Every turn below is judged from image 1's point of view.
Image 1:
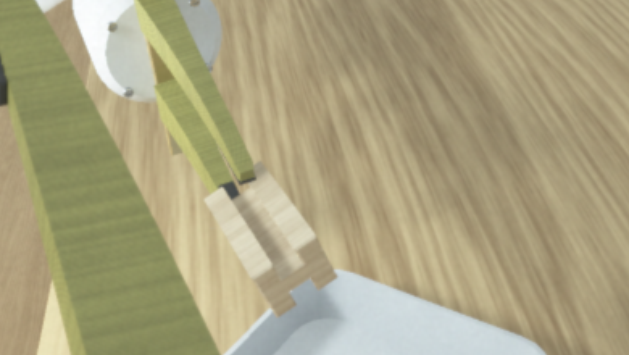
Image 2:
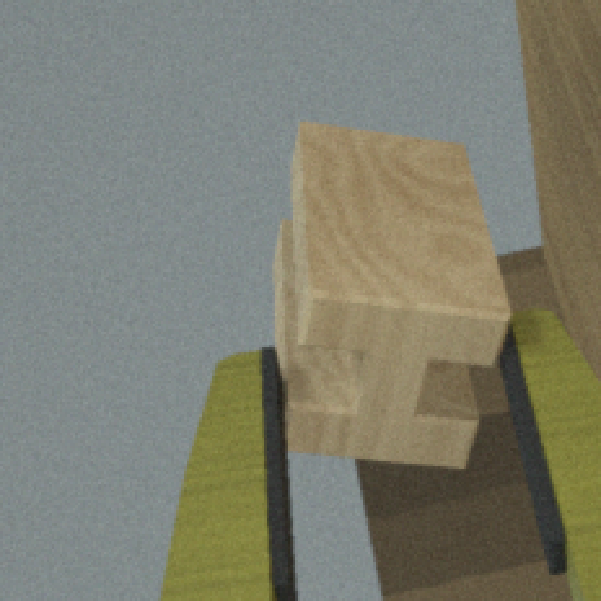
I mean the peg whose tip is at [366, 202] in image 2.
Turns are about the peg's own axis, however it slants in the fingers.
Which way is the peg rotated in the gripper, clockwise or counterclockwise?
counterclockwise

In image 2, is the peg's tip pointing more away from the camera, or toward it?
away
